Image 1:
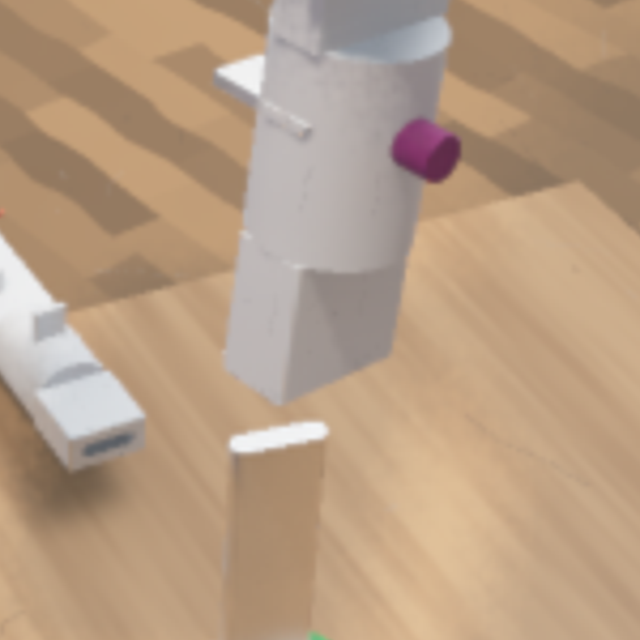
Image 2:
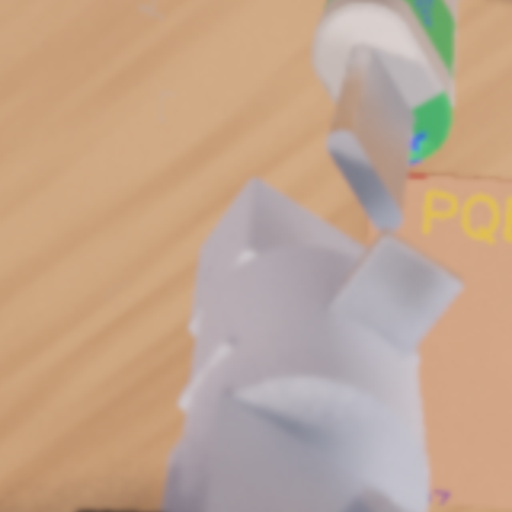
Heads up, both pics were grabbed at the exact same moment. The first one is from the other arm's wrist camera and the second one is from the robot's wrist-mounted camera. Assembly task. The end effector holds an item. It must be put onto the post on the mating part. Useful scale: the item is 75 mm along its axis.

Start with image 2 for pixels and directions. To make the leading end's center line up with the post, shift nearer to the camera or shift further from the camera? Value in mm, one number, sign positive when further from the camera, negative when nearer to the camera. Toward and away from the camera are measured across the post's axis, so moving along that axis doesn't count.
-3

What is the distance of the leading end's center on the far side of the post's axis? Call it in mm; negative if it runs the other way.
3

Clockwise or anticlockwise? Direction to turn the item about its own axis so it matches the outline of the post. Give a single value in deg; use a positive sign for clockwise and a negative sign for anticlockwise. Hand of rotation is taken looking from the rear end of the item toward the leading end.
24

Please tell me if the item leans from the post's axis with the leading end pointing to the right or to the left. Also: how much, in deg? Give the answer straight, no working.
5 degrees left

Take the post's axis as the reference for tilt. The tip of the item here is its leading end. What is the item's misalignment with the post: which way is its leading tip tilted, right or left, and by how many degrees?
Left, 5 degrees

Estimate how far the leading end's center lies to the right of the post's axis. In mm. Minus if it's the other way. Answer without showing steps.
-3

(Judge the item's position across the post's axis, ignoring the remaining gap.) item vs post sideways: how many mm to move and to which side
3 mm, right

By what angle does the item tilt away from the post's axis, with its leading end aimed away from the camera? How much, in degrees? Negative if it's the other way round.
-2
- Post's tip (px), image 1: (278, 437)
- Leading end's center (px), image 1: (307, 363)
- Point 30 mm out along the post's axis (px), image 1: (297, 165)
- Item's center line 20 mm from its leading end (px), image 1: (338, 166)
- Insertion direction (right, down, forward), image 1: [-0.03, 0.82, 0.57]
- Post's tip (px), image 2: (364, 182)
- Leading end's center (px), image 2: (305, 263)
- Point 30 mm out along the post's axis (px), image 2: (338, 321)
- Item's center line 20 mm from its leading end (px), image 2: (304, 384)
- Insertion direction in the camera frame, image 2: [0.10, -0.35, 0.93]
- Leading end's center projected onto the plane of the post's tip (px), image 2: (318, 212)
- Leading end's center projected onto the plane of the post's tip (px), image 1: (299, 466)

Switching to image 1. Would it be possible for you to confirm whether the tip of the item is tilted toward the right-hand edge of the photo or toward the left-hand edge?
It is tilted toward the left-hand edge.
